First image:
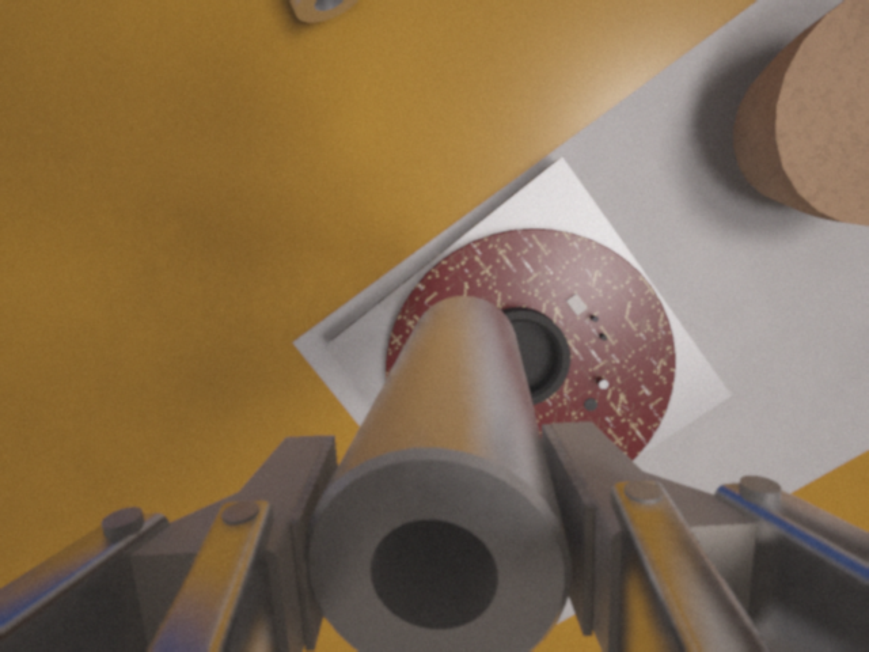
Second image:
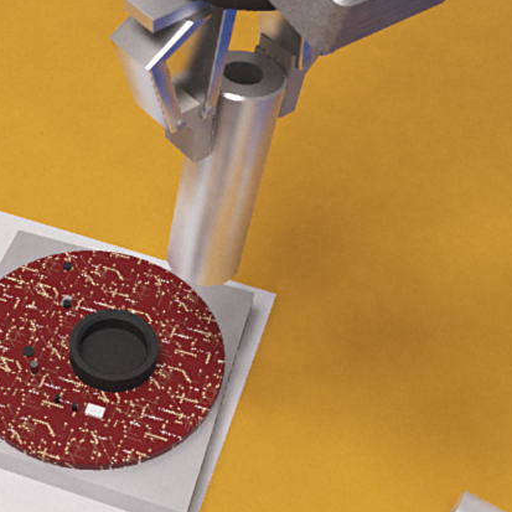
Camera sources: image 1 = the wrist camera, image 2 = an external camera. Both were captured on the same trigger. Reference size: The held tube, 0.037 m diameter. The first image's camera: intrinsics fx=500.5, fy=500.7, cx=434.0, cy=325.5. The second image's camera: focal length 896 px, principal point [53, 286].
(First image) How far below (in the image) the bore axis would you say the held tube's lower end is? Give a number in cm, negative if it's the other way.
-2.92
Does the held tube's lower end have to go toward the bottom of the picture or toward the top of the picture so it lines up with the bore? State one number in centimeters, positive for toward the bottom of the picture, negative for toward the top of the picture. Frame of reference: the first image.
2.92
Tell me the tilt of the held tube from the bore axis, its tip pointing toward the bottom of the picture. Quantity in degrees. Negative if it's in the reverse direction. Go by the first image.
-1
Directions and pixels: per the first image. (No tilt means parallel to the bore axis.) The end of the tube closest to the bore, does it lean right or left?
It leans right.
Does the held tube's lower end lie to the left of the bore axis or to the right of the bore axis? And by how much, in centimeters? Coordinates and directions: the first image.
3.20 cm left
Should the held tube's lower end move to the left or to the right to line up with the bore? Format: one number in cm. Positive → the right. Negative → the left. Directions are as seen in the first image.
3.20
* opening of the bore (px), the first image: [520, 360]
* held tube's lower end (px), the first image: [463, 347]
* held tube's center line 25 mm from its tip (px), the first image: [460, 370]
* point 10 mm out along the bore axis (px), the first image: [522, 366]
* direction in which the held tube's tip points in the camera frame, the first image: [0.09, -0.23, 0.97]
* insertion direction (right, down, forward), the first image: [0.03, -0.22, 0.97]
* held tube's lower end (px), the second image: [202, 259]
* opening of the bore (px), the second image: [113, 343]
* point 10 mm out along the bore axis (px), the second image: [114, 333]
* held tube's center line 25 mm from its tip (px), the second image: [210, 223]
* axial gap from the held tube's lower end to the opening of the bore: 8.27 cm
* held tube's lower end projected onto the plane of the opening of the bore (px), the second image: [187, 355]
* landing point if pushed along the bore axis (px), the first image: [459, 305]
